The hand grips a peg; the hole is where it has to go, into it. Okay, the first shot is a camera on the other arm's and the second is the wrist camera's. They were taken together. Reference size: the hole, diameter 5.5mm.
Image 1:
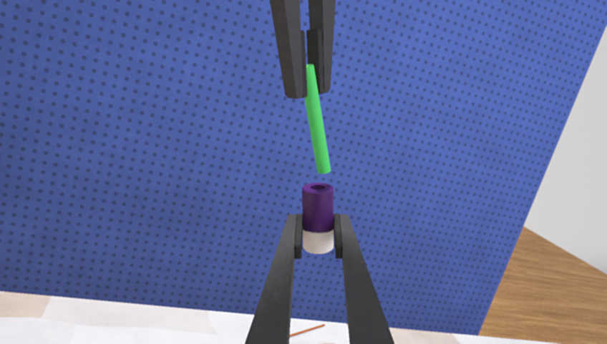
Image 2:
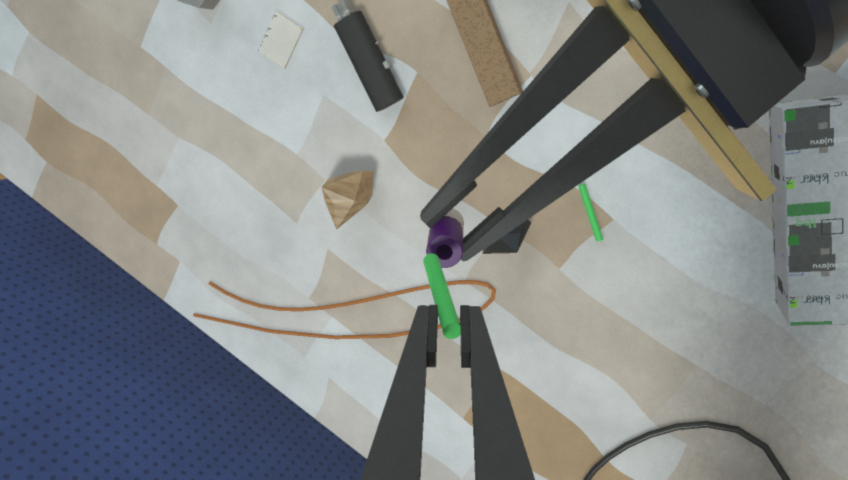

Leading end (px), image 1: [323, 170]
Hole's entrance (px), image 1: [317, 187]
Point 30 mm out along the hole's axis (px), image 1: [316, 104]
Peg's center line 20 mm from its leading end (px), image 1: [315, 119]
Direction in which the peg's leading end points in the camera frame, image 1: [0.17, 0.89, 0.41]
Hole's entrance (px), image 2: [444, 252]
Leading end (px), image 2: [431, 260]
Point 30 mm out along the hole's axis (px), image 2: [439, 300]
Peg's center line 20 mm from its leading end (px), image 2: [441, 293]
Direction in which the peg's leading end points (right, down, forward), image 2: [-0.13, -0.44, 0.89]
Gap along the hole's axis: 5 mm
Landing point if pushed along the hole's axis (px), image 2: [432, 253]
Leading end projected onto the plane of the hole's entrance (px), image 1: [324, 184]
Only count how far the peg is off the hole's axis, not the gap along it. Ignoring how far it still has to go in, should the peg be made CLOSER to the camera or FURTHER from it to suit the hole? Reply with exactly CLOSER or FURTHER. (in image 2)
CLOSER
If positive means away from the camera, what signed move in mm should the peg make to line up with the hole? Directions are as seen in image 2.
-1 mm
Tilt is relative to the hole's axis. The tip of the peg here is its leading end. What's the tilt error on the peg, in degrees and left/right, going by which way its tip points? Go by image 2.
11.7° left
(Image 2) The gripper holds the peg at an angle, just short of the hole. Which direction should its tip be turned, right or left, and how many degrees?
Right, 11.7 degrees
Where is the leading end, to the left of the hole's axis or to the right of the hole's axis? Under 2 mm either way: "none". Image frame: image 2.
Left
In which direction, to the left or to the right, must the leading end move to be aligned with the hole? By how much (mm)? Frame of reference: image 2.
Right, 4 mm
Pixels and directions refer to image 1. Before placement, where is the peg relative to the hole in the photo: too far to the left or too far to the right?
It's too far to the right.
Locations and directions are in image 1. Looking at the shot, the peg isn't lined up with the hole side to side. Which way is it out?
Right
